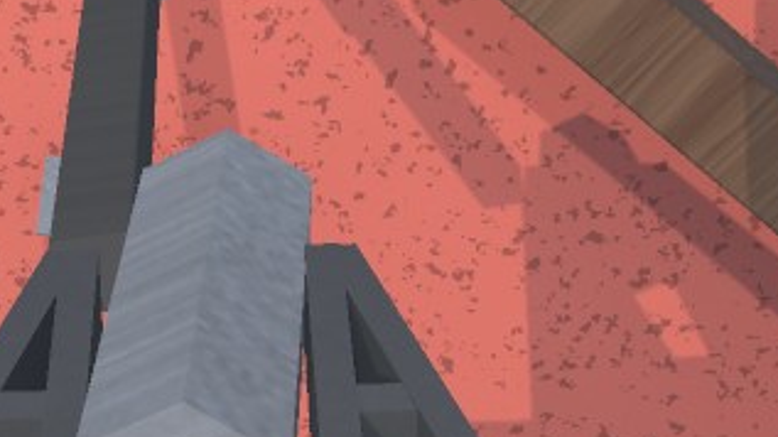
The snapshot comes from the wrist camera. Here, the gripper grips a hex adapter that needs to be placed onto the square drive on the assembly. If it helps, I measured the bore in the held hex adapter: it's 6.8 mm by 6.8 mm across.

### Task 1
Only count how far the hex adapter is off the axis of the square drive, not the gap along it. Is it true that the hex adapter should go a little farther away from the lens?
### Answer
Yes
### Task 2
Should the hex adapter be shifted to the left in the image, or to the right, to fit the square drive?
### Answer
It should be shifted to the left.
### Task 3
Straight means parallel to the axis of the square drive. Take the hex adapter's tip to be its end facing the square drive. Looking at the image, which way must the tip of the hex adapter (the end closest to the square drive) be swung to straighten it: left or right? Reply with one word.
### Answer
left
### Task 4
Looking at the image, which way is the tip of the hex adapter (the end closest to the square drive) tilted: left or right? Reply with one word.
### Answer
right
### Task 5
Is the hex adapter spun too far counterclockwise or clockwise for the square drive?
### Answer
Counterclockwise
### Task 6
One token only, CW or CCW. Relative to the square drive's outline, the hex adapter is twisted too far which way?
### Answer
CCW
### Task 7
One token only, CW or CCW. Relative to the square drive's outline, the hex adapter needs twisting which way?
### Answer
CW
